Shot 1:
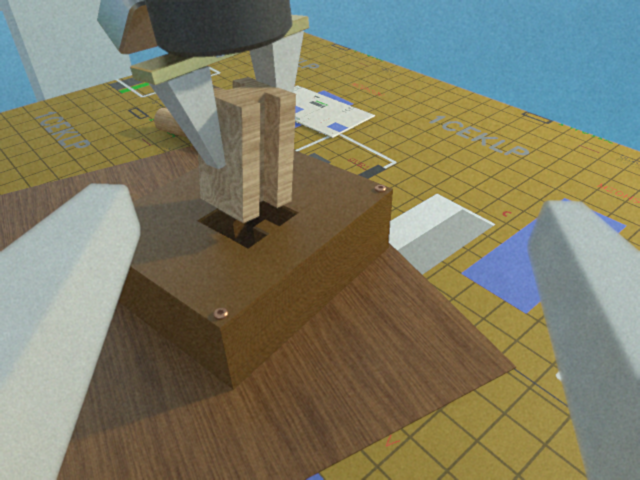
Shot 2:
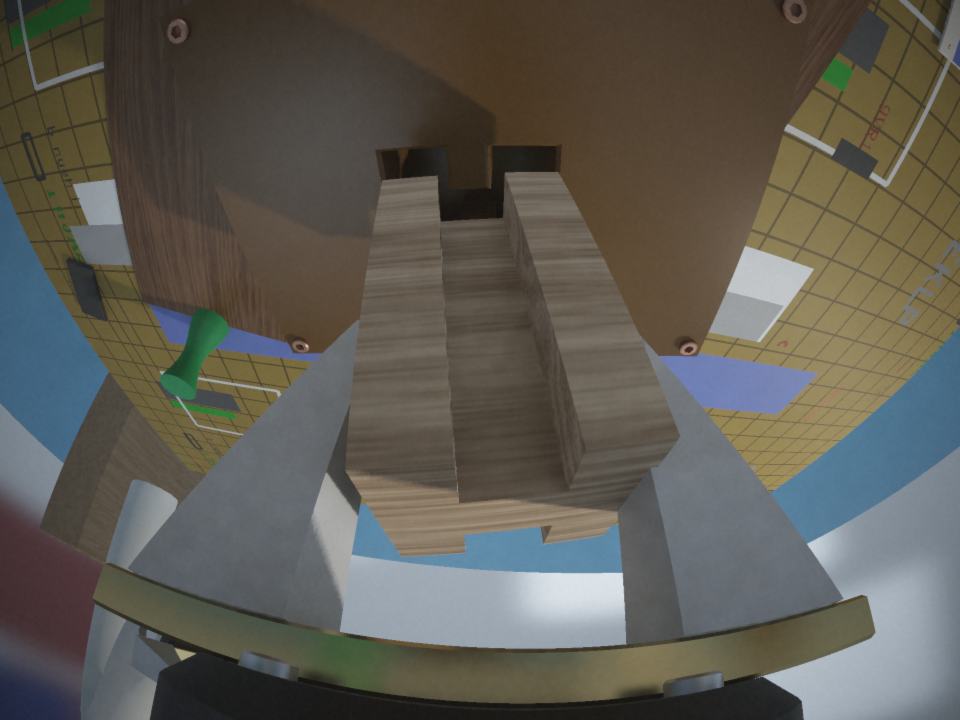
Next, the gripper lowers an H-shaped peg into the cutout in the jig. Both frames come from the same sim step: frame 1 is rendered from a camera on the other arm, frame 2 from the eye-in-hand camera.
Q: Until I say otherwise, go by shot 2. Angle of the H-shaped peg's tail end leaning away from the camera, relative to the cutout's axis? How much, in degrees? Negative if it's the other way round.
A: -1
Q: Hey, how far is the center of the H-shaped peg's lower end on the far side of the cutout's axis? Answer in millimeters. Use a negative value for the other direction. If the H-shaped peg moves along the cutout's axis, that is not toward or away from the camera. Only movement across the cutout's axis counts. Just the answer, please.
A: -0.7
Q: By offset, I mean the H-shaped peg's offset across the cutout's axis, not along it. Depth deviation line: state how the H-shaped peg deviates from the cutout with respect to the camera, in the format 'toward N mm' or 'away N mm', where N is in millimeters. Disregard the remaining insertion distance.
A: toward 0.7 mm
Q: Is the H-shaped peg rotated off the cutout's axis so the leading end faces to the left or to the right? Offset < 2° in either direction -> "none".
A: Left
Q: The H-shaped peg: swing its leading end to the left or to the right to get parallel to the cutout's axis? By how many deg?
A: Right, 8°
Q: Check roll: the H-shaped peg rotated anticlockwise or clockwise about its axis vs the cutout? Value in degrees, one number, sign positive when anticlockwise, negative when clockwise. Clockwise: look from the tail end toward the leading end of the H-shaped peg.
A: -3
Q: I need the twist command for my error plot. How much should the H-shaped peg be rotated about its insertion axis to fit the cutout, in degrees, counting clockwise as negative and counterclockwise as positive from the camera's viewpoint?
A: 3°
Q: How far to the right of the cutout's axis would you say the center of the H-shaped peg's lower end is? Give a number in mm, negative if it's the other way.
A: 0.7
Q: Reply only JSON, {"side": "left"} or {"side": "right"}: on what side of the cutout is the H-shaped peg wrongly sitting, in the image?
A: {"side": "right"}
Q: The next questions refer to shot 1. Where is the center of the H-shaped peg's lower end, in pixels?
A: (246, 199)
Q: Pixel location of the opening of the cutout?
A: (248, 216)
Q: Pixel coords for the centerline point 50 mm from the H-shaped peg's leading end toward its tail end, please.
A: (245, 112)
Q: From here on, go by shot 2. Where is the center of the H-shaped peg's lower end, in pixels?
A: (472, 244)
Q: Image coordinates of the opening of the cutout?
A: (471, 221)
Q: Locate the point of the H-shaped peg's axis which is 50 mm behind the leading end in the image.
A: (501, 446)
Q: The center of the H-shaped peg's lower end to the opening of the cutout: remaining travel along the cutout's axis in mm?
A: 10.9 mm
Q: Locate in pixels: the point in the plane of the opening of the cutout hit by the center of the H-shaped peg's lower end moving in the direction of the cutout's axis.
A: (475, 219)
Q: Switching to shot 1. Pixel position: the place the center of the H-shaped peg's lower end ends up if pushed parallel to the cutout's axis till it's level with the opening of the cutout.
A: (248, 215)
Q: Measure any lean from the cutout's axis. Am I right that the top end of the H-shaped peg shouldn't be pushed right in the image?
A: Yes
